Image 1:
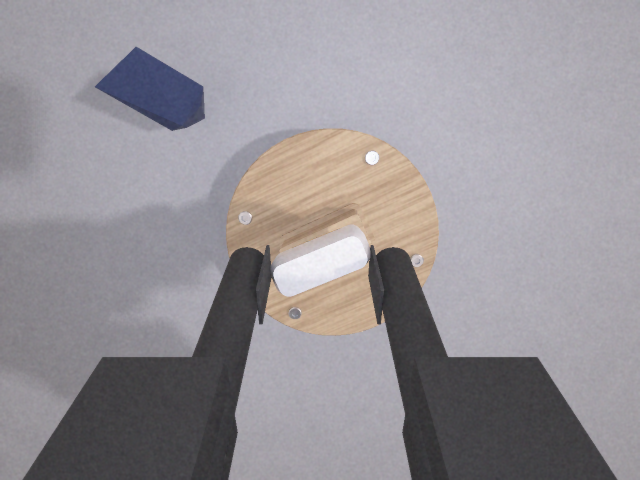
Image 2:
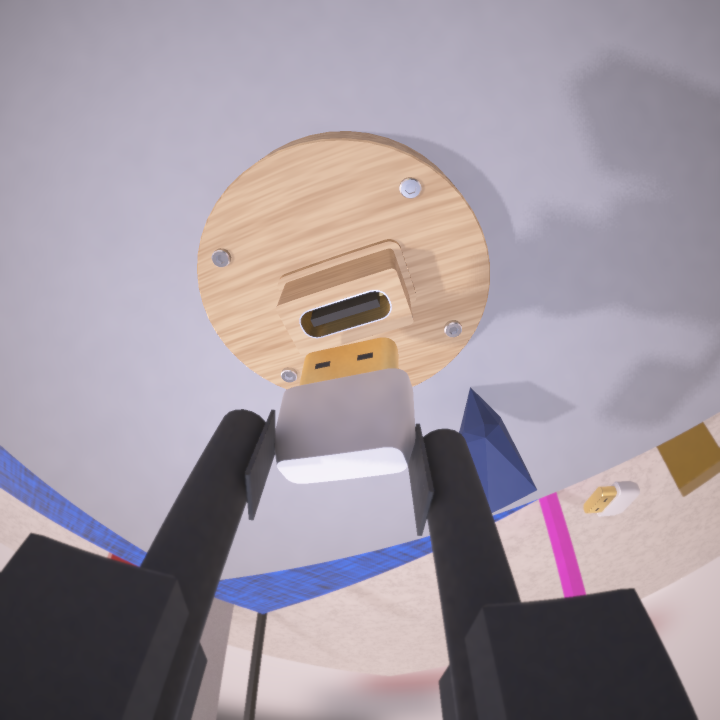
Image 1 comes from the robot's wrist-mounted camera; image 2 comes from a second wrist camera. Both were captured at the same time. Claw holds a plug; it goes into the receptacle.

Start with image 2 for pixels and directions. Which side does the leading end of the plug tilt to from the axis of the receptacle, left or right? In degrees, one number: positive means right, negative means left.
1

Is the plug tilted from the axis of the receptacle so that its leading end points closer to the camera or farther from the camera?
Closer

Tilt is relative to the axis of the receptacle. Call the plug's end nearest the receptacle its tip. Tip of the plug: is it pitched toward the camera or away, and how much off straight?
Toward, 5°

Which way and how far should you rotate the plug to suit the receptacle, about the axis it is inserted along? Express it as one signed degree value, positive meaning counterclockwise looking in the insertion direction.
+3°

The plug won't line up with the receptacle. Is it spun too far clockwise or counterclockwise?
It's spun 3° too far clockwise.

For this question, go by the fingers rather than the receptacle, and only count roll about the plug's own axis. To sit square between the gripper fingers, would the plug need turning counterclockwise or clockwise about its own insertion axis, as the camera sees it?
Clockwise

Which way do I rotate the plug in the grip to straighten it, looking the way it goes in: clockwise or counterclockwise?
clockwise

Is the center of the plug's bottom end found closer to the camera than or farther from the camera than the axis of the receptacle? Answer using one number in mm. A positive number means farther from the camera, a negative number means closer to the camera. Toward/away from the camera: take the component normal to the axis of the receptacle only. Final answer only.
5

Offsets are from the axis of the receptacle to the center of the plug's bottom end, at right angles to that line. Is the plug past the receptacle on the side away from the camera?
Yes

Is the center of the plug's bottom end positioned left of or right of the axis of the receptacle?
Right

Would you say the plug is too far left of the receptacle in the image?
No
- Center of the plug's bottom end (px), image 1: (320, 247)
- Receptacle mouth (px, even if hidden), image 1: (327, 251)
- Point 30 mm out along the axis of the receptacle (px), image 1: (326, 278)
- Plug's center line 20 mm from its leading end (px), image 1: (320, 258)
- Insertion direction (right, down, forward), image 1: [0.02, -0.24, 0.97]
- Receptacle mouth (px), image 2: (344, 314)
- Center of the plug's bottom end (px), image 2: (350, 355)
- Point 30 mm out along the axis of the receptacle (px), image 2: (337, 394)
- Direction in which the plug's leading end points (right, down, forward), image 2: [0.05, -0.68, 0.73]
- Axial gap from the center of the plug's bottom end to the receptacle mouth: 11 mm
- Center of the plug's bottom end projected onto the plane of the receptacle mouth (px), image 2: (352, 330)
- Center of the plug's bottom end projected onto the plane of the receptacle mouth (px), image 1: (321, 239)

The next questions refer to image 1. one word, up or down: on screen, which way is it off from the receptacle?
up
